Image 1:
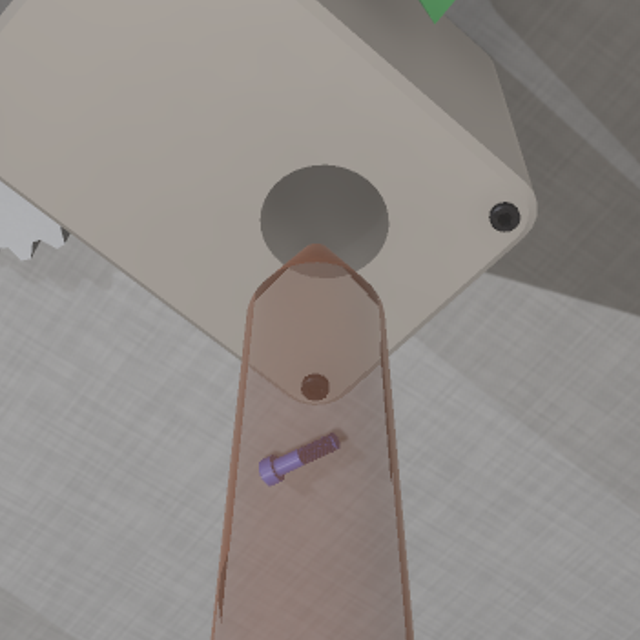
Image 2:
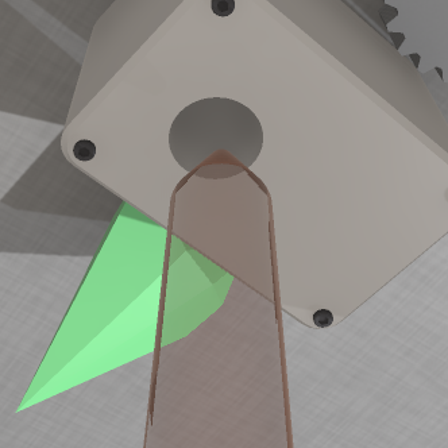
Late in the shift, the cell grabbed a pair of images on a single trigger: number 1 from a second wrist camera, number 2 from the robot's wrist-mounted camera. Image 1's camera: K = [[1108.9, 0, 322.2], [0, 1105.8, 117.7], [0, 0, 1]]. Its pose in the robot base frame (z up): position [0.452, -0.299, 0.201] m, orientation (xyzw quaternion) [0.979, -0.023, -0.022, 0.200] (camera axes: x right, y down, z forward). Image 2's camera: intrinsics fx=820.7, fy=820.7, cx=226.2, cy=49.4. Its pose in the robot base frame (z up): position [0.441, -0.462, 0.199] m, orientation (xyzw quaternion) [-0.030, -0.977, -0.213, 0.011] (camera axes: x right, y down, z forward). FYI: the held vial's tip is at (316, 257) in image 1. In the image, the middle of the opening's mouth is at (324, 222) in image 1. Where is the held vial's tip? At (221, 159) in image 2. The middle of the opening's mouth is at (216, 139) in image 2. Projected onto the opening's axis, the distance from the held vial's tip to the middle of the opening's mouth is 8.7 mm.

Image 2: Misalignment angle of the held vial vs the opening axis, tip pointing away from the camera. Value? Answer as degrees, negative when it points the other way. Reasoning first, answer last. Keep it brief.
Tip at (221, 159)
50 mm back along its center line: (219, 354)
If it were straight, that would be at (231, 357)
The difference has a component of 3.8 px towards the camera
At about 5.59 px/mm, that's 3.8 / 5.59 = 0.7 mm
Its tail end leans asin(0.7 / 50) = 1° that way, so its tip points away from the camera
Final answer: 1

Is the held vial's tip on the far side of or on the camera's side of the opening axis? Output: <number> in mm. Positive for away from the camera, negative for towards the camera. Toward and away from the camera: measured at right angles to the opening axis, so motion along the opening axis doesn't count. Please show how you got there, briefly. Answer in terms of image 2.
Image 2: tip at (221, 159), opening at (216, 139)
Image 1: tip at (316, 257), opening at (324, 222)
Let g be the gap along the axis, d the offset away from image 2's camera, and s the offset to the right in image 2
s ≈ 0.9 mm
In image 2 it looks 3.8 mm out along the axis: 0.51 g + 0.86 d = 3.8
In image 1 it looks 4.9 mm out along the axis: 0.48 g - 0.87 d + 0.08 s = 4.9
Solving: g = 8.7 mm, d = -0.7 mm
Final answer: -0.7

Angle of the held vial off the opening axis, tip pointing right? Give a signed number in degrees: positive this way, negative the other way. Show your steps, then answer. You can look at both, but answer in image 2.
Tip at (221, 159)
50 mm back along its center line: (219, 354)
If it were straight, that would be at (231, 357)
The difference has a component of 12.4 px left
At about 7.41 px/mm, that's 12.4 / 7.41 = 1.7 mm
Its tail end leans asin(1.7 / 50) = 2° that way, so its tip points right
Final answer: 2

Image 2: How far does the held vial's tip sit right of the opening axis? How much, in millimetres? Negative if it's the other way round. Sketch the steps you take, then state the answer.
Tip at (221, 159), opening at (216, 139)
Gap along the axis ≈ 8.7 mm
Pushed straight in, it lands at (220, 135)
Its miss has a component of 4.5 px right
Scale that way ≈ 4.99 px/mm
Offset = 4.5 / 4.99 = 0.9 mm
Final answer: 0.9
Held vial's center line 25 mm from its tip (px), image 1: (315, 365)
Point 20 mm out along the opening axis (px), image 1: (319, 295)
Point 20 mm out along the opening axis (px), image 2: (218, 196)
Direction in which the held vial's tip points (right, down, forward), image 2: [0.00, -0.40, 0.91]
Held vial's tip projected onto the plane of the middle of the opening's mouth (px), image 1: (318, 227)

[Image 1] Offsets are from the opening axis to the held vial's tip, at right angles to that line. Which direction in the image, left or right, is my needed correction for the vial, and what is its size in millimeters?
Right, 0.8 mm

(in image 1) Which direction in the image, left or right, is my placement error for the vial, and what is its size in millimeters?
Left, 0.8 mm

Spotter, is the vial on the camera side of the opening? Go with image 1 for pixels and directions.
No

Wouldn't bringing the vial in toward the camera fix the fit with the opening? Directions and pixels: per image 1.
Yes

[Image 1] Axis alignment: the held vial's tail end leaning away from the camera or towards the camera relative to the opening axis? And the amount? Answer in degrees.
1 degree away
